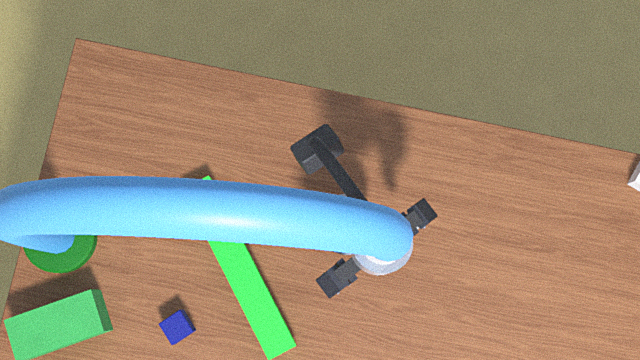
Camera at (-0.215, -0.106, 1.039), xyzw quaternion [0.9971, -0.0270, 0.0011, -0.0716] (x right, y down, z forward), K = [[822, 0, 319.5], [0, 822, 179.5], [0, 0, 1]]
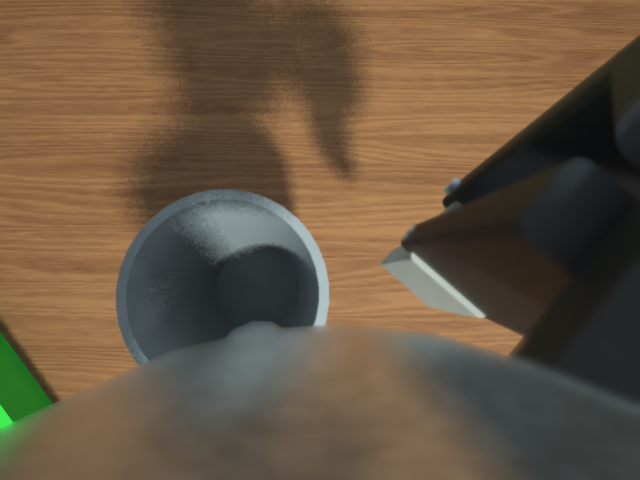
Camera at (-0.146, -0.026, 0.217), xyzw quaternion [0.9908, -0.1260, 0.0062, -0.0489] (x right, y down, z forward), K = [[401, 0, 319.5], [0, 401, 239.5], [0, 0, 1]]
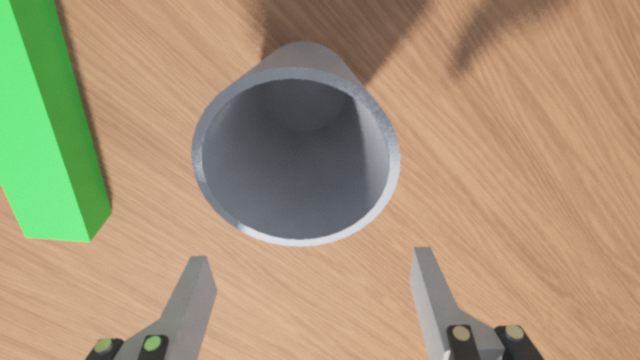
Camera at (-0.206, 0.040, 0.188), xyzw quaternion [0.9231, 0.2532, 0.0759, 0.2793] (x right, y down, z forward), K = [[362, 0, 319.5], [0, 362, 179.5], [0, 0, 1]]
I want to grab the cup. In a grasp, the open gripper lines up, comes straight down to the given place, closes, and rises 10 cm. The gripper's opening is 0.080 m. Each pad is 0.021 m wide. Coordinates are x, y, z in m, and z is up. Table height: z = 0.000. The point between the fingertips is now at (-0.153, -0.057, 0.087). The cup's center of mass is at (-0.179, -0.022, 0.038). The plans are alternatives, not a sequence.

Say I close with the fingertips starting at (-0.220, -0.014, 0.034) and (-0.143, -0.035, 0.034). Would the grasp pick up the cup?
Yes

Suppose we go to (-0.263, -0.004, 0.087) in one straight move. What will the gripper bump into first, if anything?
Nothing

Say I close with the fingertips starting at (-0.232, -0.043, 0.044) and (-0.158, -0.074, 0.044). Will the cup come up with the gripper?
No.

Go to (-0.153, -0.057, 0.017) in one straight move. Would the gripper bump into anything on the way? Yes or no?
No

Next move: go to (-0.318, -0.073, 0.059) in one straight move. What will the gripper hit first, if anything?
The cup

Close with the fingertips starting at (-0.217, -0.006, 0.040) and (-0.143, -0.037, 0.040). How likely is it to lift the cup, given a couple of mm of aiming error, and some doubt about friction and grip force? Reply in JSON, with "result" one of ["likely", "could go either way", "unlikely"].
{"result": "likely"}

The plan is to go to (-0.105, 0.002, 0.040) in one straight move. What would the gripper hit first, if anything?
The cup

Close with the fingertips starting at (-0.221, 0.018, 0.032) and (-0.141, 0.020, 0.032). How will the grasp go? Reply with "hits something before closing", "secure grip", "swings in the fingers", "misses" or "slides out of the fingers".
slides out of the fingers

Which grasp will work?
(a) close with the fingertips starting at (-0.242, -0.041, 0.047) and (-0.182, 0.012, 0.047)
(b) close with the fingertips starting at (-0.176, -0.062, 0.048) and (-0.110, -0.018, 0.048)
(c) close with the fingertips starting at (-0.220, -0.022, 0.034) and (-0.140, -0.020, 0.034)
(c)

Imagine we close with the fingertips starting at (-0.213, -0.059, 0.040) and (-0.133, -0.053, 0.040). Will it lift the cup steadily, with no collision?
No.

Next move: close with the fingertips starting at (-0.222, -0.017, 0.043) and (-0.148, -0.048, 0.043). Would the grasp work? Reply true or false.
true

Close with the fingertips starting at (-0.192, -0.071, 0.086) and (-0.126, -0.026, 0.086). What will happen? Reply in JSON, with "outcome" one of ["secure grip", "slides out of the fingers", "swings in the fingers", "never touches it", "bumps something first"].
{"outcome": "never touches it"}

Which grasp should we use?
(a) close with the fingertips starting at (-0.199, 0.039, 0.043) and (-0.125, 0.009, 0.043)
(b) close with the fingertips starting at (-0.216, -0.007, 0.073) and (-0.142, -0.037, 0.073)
(b)

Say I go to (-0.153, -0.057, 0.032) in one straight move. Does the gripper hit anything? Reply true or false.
false

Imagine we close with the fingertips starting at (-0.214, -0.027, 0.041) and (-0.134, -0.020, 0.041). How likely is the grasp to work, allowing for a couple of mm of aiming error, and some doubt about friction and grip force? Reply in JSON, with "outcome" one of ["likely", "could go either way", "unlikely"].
{"outcome": "could go either way"}
